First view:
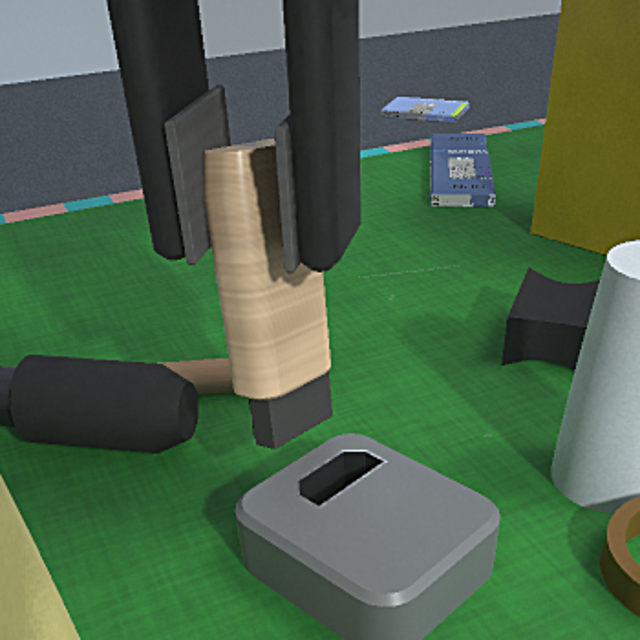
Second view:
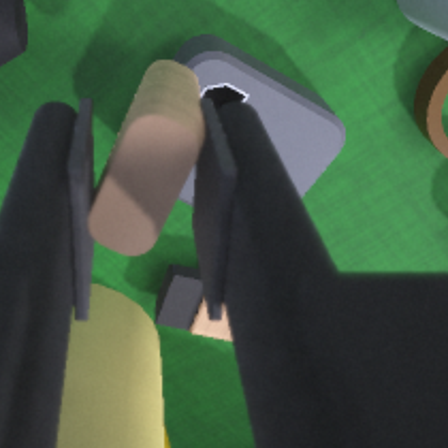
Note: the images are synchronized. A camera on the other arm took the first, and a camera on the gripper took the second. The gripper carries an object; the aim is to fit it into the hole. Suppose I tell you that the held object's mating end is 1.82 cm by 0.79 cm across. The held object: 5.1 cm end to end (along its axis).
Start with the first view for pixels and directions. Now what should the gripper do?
Tilt the object's back end 2 deg right and 11 deg toward the camera, pivoting on its tip. Twist it 7 deg clockwise, as seen from its back end. Move the object 8.7 mm right and 9.3 mm toward the camera. Then guide it straight in.
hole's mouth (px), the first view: (336,474)
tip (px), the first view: (289,429)
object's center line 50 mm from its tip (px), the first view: (256,153)
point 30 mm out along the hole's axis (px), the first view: (331,335)
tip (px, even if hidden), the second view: (158,103)
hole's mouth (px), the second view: (206,121)
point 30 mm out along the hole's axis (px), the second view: (227,190)
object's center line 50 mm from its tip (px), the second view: (142,184)
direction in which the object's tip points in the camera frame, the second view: [0.10, -0.29, 0.95]
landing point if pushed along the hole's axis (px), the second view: (157,94)
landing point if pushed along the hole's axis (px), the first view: (291,449)
